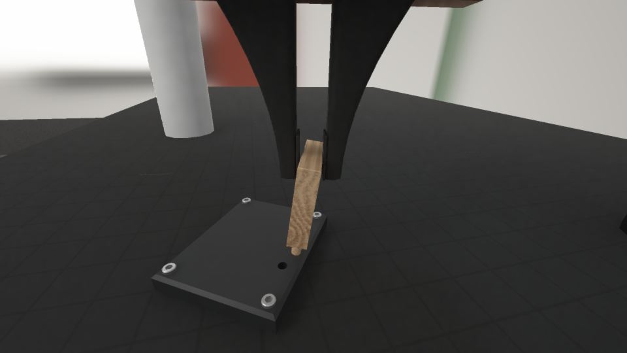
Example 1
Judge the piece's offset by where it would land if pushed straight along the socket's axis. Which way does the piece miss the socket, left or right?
right
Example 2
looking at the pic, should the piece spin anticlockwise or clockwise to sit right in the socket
clockwise
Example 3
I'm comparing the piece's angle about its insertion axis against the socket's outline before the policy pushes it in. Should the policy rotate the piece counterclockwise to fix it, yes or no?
No.
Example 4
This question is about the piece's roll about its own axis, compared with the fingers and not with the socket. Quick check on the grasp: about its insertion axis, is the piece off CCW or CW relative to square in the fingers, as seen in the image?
CW
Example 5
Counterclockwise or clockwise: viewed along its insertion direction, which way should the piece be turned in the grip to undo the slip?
It should be turned counterclockwise in the grip.
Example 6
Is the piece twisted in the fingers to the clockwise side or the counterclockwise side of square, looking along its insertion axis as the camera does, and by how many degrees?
the clockwise side, 4 degrees
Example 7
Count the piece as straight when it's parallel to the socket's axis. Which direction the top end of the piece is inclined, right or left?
It is inclined to the right.
